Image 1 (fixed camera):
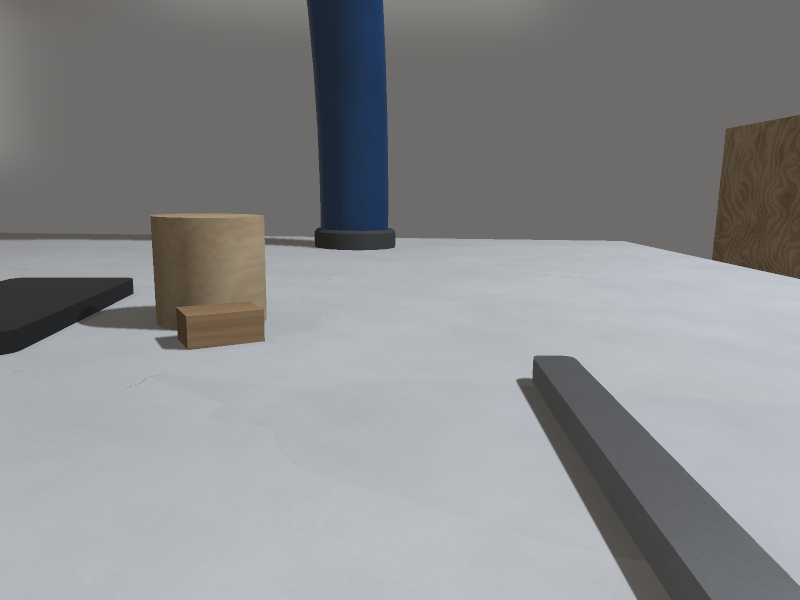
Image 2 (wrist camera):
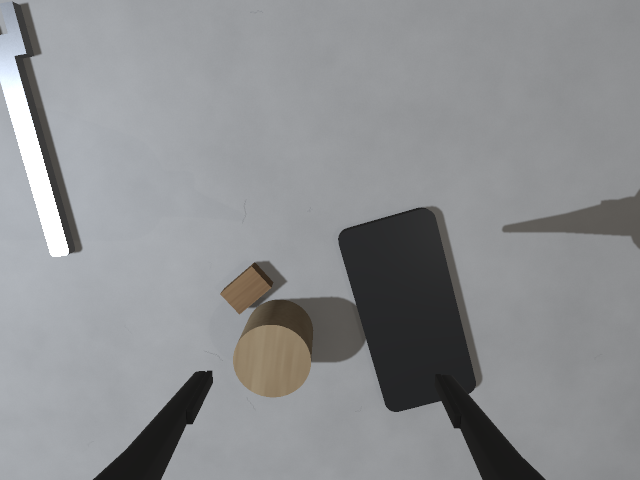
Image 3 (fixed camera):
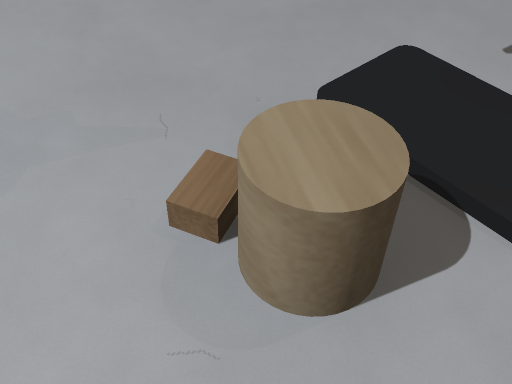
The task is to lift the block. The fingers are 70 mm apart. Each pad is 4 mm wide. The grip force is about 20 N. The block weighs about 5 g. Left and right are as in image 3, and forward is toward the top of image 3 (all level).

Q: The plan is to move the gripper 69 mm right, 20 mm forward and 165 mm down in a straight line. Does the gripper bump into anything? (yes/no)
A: no
